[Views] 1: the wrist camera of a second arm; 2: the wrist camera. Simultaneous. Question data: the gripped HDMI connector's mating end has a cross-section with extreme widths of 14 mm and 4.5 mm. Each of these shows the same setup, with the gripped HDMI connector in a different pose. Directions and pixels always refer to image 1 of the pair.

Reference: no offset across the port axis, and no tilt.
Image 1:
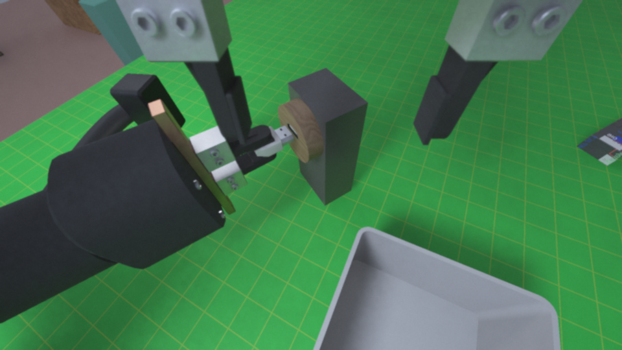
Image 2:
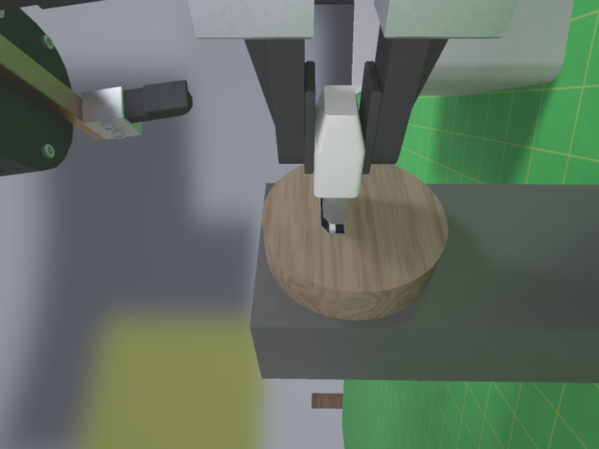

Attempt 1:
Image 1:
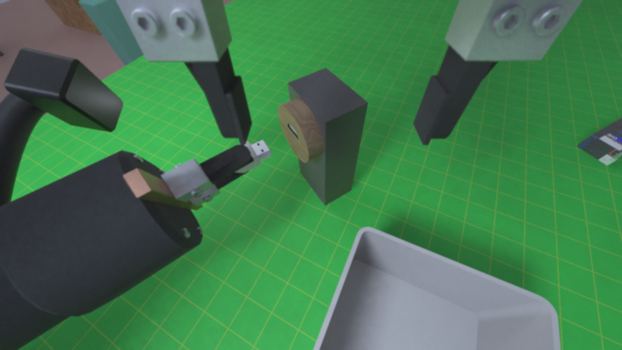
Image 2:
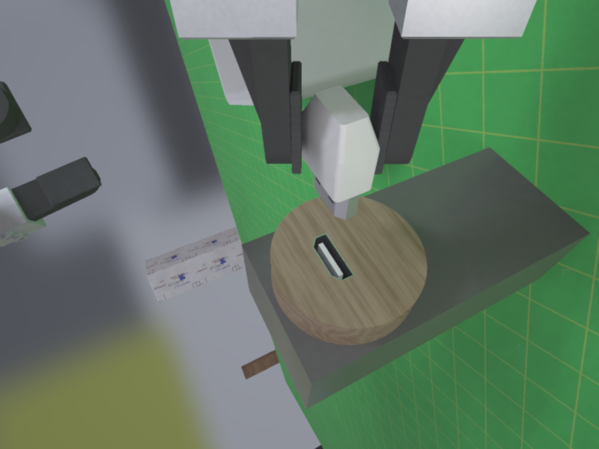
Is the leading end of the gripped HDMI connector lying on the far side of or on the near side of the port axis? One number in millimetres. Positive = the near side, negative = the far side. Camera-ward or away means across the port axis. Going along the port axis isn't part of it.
+2.4
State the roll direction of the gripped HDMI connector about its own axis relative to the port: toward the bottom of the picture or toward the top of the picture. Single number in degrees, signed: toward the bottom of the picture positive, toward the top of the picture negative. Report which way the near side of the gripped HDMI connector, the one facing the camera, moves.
+1
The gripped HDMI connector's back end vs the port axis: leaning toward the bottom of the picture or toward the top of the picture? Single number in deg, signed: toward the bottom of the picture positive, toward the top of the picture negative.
-1
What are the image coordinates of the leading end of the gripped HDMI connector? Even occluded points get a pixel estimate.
(267,147)
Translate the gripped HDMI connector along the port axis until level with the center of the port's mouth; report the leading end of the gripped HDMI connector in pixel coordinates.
(295,134)
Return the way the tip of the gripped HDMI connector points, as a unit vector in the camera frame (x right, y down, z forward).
[0.85, -0.43, 0.30]

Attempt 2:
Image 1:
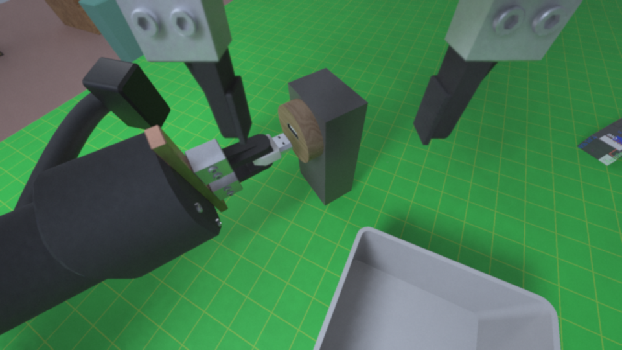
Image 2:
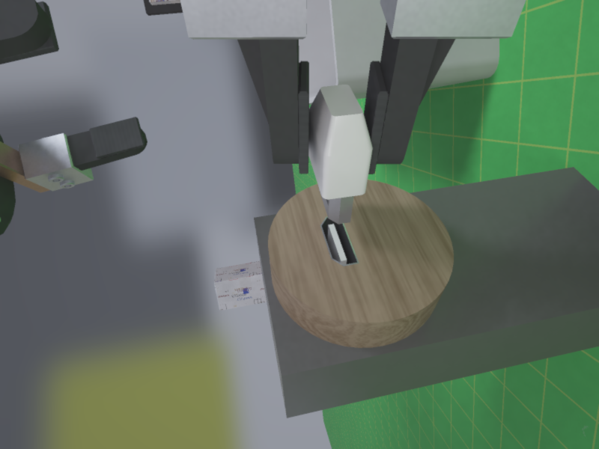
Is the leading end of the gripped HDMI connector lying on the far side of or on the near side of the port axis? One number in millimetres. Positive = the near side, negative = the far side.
+3.8
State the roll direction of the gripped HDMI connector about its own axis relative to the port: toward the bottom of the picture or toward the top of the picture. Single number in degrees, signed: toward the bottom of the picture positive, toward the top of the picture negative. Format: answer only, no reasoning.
+2
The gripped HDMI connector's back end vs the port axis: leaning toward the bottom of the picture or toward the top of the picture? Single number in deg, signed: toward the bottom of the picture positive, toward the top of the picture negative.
0
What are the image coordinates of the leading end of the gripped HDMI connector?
(287,139)
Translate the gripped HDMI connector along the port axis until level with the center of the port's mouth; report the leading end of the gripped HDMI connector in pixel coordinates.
(296,135)
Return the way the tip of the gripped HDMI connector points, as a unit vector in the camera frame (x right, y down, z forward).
[0.85, -0.45, 0.26]

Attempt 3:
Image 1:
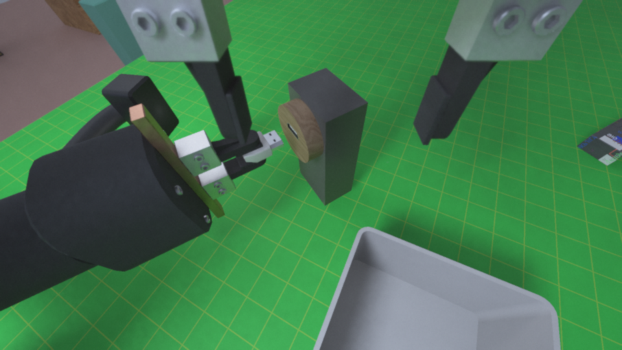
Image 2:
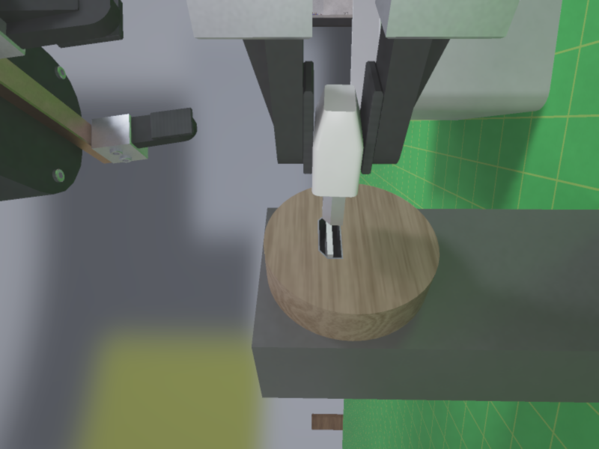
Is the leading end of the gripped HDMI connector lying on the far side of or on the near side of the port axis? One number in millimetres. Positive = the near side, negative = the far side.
-0.1
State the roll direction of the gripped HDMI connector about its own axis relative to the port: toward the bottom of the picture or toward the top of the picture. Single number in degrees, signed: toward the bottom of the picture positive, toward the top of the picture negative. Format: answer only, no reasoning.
+3
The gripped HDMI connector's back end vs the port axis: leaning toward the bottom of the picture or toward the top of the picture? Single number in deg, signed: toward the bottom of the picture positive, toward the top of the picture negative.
0
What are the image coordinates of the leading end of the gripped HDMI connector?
(278,137)
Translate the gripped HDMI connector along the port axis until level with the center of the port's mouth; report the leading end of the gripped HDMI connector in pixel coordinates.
(292,130)
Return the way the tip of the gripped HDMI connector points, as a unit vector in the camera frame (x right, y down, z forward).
[0.85, -0.46, 0.27]
